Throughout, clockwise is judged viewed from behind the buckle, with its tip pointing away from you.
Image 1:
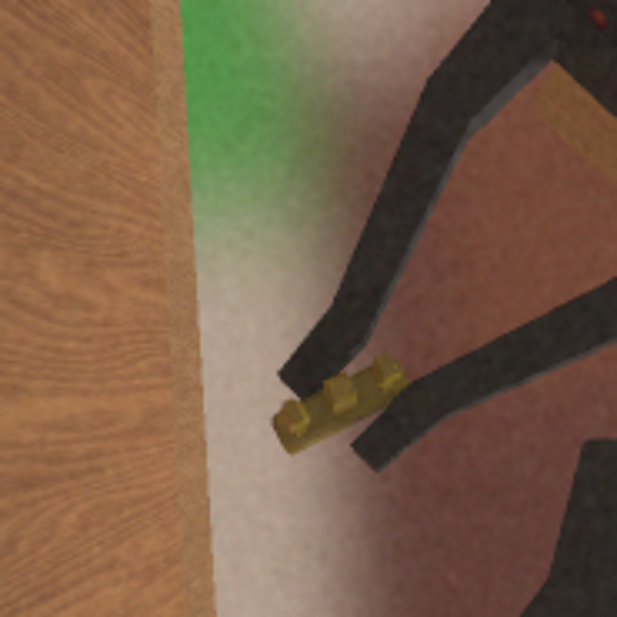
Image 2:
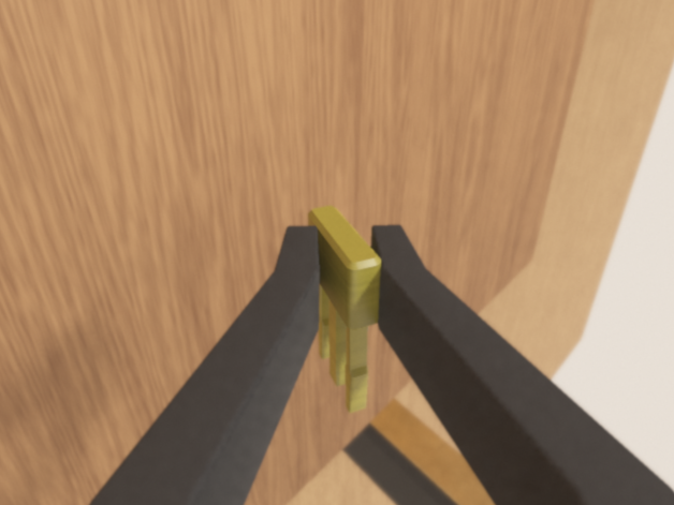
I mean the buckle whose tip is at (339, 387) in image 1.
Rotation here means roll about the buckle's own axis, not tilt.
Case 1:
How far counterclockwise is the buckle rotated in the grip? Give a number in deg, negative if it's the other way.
18.9
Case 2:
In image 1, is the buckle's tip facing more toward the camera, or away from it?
toward
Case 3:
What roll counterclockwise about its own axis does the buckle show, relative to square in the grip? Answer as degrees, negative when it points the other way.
18.9
